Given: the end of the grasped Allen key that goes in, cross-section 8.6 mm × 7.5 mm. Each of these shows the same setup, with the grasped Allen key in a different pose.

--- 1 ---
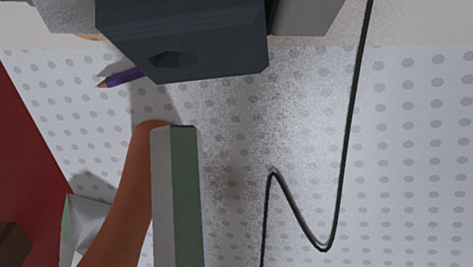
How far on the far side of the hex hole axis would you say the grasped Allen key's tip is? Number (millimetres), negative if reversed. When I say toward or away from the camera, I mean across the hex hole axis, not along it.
0.0
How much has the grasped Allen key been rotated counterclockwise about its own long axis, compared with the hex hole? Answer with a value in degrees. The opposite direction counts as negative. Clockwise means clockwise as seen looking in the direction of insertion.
-1
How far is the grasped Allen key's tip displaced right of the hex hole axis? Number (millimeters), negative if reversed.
-0.2
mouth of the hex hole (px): (173, 60)
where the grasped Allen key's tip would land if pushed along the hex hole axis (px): (172, 60)

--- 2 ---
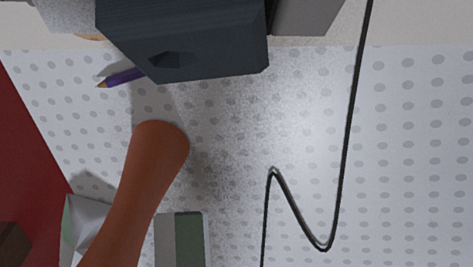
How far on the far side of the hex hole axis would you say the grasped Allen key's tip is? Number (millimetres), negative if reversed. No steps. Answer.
0.0
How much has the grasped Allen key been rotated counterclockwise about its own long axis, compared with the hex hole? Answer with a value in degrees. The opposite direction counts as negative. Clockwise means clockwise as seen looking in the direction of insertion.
0
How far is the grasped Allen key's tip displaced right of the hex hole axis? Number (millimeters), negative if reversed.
0.0
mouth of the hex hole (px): (173, 60)
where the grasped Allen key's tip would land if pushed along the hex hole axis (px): (173, 60)

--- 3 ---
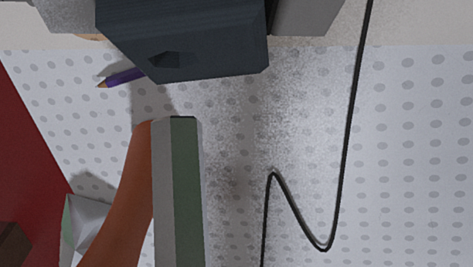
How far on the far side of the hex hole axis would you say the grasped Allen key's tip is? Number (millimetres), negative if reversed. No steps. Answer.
0.0
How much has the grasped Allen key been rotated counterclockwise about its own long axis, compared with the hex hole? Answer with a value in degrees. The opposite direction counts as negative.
0
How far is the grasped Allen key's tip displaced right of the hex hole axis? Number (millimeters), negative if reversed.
0.0
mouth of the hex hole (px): (173, 60)
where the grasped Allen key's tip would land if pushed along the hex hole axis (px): (173, 60)

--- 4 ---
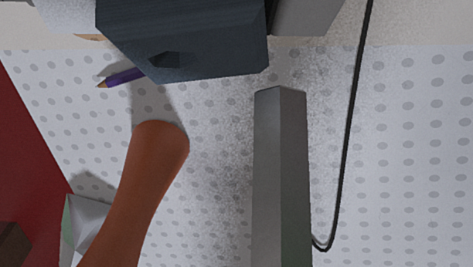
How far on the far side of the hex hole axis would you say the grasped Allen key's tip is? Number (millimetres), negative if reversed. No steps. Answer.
-3.3
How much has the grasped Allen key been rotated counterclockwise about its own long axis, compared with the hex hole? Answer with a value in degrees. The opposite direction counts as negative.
0
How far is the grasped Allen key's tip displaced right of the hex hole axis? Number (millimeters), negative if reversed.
+16.5
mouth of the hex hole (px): (173, 60)
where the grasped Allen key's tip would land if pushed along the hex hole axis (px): (273, 44)

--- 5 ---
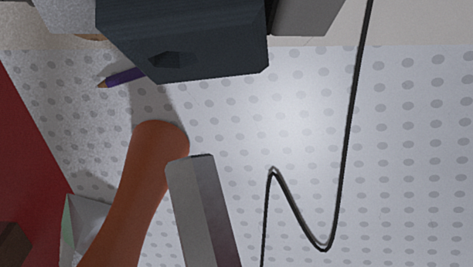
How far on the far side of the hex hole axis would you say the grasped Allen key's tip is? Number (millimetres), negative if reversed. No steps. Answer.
-0.4
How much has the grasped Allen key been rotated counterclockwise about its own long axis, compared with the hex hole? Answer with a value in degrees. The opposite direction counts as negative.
-18
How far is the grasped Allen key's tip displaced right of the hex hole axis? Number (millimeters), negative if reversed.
+1.5
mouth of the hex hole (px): (173, 60)
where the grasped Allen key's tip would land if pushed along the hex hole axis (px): (182, 59)

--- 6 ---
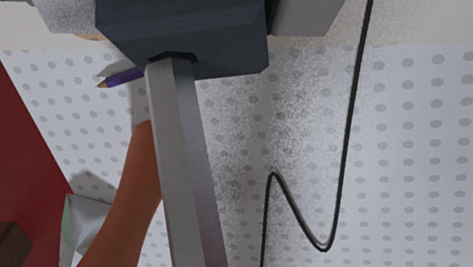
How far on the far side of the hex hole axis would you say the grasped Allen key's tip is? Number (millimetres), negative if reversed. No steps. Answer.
+0.5
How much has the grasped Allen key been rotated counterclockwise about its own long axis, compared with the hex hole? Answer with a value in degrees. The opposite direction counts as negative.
-22
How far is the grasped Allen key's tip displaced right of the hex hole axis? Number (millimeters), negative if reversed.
-1.2
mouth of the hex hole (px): (173, 60)
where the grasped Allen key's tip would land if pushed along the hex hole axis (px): (166, 61)

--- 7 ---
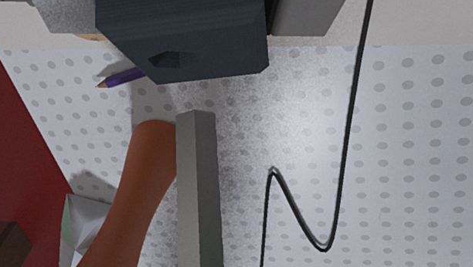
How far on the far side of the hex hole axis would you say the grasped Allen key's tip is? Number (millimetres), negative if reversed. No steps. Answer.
+12.2
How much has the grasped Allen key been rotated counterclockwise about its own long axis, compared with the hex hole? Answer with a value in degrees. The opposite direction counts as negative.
-7
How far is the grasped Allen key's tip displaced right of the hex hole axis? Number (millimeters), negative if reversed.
+3.5
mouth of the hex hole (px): (173, 60)
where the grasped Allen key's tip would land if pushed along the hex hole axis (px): (194, 80)

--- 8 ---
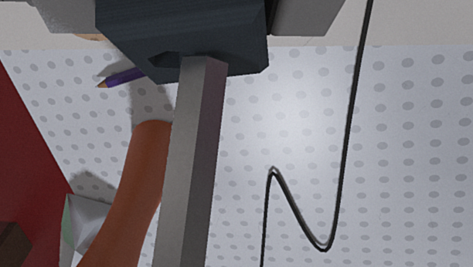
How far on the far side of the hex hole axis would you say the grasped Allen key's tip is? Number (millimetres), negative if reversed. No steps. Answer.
-1.0
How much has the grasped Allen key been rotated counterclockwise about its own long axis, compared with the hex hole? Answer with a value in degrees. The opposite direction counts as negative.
-16
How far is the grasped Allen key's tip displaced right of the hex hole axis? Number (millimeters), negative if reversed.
+5.2
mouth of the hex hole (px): (173, 60)
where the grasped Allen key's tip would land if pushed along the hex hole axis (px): (204, 56)
